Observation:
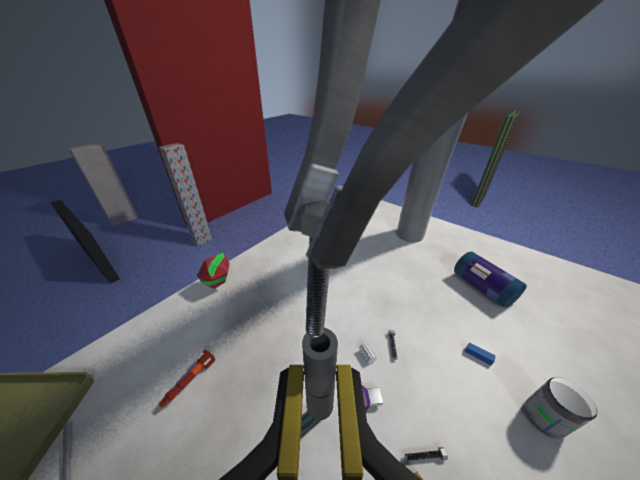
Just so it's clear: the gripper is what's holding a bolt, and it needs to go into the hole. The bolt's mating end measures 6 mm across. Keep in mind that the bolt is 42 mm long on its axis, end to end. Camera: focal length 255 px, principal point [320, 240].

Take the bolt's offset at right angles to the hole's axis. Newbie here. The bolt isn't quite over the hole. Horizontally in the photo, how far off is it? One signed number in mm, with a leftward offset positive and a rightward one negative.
+1.7 mm

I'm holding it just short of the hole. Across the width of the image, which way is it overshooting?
To the left.

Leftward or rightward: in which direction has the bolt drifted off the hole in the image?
Leftward

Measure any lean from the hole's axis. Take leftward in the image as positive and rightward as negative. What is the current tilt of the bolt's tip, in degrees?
3°

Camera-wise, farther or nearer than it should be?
Nearer

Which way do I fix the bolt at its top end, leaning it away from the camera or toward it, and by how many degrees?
Toward the camera, 5°

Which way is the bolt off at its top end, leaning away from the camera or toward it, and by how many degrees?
Away from the camera, 5°

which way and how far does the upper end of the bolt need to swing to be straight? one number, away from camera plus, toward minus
-5°
